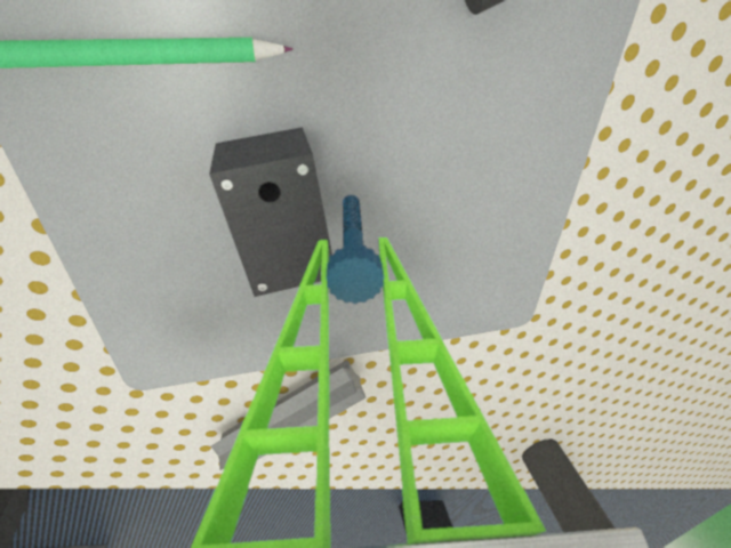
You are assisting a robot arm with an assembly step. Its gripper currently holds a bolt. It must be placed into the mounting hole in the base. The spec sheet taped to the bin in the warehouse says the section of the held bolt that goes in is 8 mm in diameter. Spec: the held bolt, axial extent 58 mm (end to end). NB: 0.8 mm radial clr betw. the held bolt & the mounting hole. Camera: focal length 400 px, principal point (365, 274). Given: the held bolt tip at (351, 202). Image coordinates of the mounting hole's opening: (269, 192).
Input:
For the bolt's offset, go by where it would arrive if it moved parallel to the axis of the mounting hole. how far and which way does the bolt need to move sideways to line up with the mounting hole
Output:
32.4 mm left
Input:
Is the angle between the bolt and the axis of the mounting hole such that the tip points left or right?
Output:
Right
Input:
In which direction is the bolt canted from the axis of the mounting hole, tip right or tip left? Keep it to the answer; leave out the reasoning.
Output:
Right
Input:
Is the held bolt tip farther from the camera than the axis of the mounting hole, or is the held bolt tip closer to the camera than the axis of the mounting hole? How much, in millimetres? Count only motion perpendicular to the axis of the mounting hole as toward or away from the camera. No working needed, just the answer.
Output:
13.1 mm farther
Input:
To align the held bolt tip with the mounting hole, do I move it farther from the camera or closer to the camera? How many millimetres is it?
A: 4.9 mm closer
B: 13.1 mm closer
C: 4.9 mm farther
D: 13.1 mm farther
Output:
B
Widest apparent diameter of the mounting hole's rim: 23 px
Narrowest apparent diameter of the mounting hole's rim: 21 px
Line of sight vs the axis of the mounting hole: 24°
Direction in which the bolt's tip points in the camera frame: [-0.05, -0.59, 0.81]
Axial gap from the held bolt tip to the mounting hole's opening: 3.8 mm
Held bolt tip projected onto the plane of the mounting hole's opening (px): (349, 198)
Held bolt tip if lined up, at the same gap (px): (269, 196)
